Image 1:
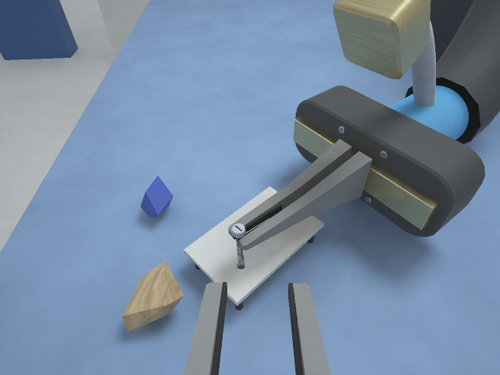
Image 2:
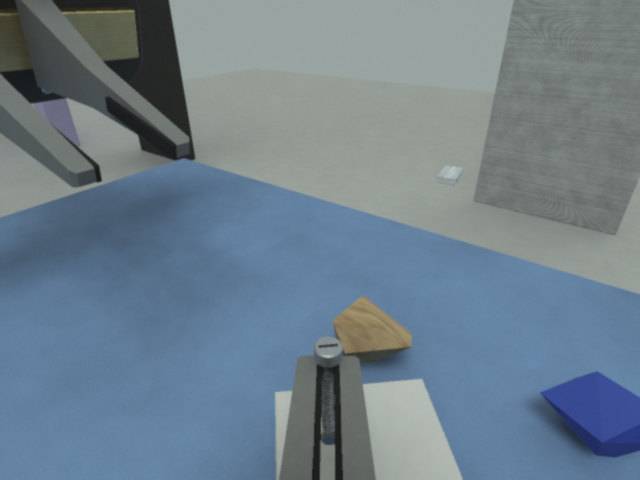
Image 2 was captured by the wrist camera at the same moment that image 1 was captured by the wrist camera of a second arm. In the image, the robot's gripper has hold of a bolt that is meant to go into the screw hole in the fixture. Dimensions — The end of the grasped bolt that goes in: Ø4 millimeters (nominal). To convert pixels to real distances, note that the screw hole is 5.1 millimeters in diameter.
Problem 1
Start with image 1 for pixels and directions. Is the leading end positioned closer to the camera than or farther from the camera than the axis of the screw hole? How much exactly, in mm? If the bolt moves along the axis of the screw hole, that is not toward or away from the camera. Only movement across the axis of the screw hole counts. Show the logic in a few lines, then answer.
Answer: Image 1: leading end at (241, 261), screw hole at (241, 265)
Image 2: leading end at (328, 427), screw hole at (328, 436)
Let g be the gap along the axis, d the offset away from image 1's camera, and s the offset to the right in image 1
s ≈ 0.0 mm
In image 1 it looks 2.1 mm out along the axis: 0.53 g + 0.85 d = 2.1
In image 2 it looks 2.6 mm out along the axis: 0.56 g - 0.44 d - 0.71 s = 2.6
Solving: g = 4.4 mm, d = -0.3 mm
=> Closer, 0.3 mm

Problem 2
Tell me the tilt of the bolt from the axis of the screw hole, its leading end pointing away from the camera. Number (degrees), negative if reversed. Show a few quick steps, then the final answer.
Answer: If it were straight, the bolt would be seen about 32° from end-on
It's seen about 32° from end-on
Its back end leans 32 - 32 = 0°
=> 0
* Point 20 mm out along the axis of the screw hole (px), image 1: (239, 247)
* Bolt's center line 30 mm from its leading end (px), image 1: (238, 232)
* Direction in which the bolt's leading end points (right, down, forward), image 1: [0.02, 0.70, 0.71]
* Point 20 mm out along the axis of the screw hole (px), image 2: (329, 393)
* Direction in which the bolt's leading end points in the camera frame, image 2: [0.01, 0.86, 0.50]
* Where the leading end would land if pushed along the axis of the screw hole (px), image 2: (328, 436)
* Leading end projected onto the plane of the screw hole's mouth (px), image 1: (241, 265)
